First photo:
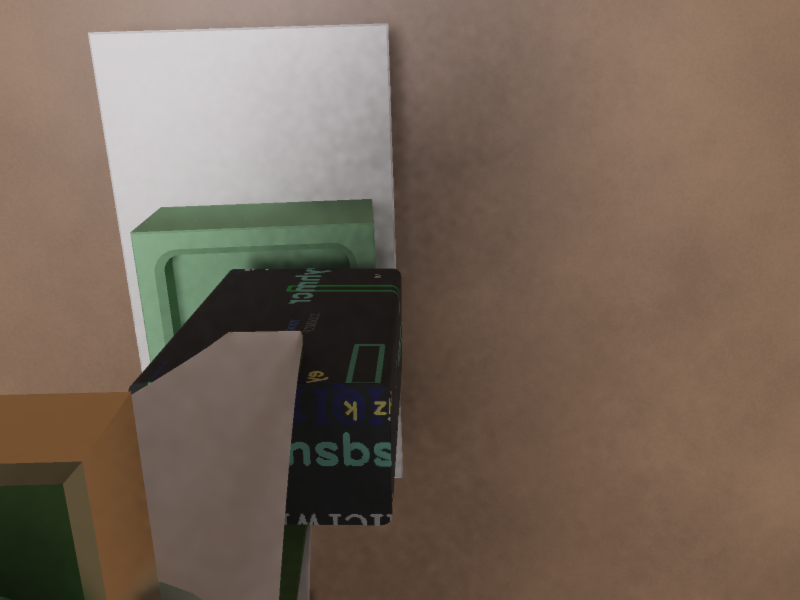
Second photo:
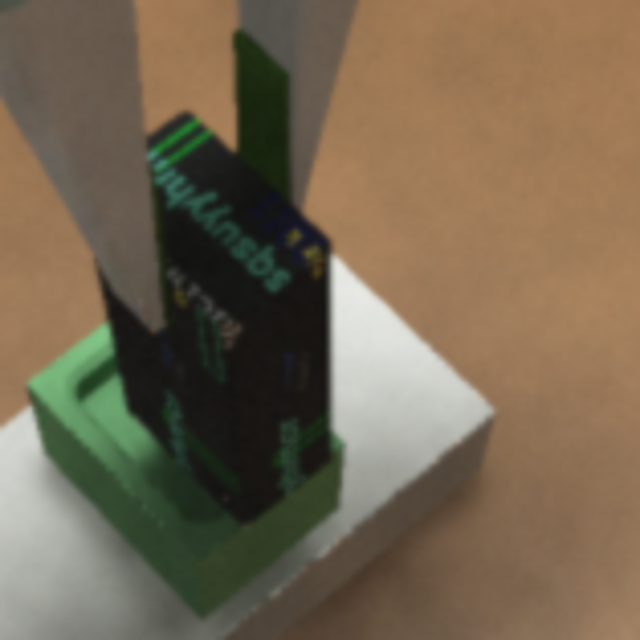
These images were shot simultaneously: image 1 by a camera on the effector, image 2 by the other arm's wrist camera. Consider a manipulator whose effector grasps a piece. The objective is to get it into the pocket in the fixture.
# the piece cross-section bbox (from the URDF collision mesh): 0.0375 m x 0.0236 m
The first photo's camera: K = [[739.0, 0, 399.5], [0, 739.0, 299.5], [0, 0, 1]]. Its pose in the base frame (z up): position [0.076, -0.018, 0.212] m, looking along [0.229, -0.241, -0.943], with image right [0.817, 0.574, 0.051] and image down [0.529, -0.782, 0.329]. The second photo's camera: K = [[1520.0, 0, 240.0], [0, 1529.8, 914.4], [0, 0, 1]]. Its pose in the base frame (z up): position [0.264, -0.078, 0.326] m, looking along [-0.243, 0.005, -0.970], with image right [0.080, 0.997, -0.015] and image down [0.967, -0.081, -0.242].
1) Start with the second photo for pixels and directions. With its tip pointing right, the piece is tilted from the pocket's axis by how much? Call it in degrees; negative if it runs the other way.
2
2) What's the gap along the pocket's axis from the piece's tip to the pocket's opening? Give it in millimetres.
8.2 mm
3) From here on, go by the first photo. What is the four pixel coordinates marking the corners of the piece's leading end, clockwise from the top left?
(227, 268), (401, 268), (402, 369), (236, 369)
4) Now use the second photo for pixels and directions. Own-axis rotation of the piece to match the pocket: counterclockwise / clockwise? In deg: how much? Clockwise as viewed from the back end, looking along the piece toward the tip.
counterclockwise, 1°
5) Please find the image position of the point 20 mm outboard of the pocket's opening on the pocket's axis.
(179, 352)
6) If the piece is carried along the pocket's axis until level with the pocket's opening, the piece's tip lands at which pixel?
(229, 454)
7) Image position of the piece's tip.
(228, 432)
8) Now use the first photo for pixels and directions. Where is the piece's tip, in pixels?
(316, 320)
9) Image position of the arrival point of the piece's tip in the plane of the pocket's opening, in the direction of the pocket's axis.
(318, 307)
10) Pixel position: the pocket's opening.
(260, 312)
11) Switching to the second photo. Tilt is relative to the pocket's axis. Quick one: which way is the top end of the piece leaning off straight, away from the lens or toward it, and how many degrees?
Away from the lens, 4°
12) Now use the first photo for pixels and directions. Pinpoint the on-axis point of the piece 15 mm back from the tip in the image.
(306, 346)
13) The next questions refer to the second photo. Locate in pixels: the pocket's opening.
(184, 412)
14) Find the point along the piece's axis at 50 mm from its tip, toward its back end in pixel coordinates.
(207, 247)
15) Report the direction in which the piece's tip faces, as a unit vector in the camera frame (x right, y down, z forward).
[0.06, 0.31, 0.95]
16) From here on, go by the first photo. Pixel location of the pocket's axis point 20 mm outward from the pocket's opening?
(248, 346)
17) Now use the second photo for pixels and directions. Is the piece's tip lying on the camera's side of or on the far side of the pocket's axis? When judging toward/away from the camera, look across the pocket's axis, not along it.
camera's side
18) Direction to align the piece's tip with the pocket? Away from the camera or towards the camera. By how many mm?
away, 10.2 mm
